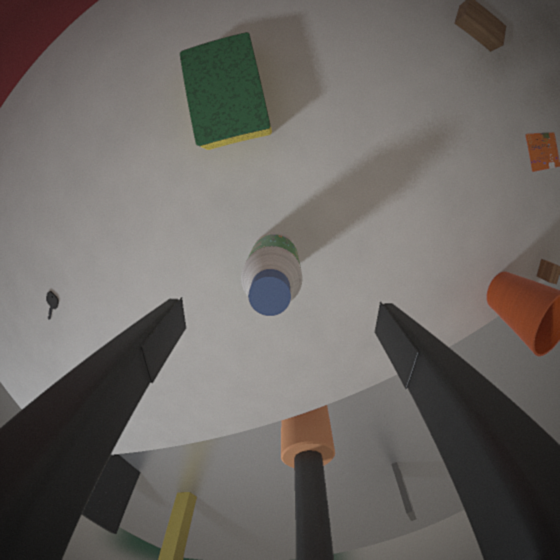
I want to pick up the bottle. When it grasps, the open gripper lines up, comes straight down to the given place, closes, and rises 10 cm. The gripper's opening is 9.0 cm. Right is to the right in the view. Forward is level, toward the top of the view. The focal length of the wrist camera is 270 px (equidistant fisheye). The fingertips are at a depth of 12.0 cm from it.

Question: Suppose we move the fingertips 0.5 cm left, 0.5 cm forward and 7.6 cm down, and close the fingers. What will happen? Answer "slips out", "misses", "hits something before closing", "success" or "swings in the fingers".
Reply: slips out
